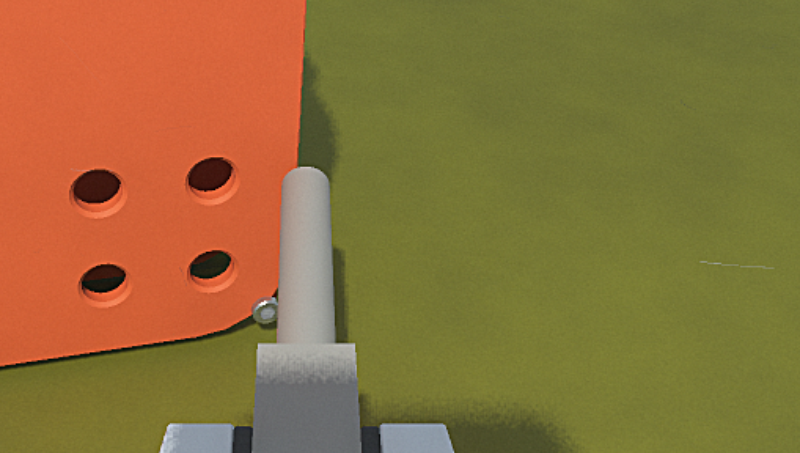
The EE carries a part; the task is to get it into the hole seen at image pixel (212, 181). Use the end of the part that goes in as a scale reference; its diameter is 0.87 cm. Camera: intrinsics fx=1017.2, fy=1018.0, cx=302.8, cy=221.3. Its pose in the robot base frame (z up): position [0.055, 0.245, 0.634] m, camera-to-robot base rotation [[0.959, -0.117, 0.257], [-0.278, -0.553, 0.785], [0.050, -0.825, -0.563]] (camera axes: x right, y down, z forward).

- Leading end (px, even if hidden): (305, 183)
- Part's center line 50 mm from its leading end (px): (306, 377)
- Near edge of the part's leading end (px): (299, 169)
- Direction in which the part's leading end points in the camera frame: [0.00, -0.58, 0.82]
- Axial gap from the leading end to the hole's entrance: 9.0 mm
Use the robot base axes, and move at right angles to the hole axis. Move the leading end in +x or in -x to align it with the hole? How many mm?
-x, 15.2 mm
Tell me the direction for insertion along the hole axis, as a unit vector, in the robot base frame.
[0.00, 1.00, 0.00]
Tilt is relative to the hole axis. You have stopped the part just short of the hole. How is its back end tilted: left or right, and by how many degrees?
Left, 15°
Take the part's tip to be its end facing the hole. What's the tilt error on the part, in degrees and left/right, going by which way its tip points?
15° right
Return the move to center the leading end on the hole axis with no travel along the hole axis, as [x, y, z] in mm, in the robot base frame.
[-15.2, 0.0, -3.1]
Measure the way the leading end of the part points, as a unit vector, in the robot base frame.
[0.28, 0.96, 0.02]
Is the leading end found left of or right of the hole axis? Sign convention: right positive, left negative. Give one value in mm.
15.3
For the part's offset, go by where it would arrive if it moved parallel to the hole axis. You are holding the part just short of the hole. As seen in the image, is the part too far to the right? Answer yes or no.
Yes
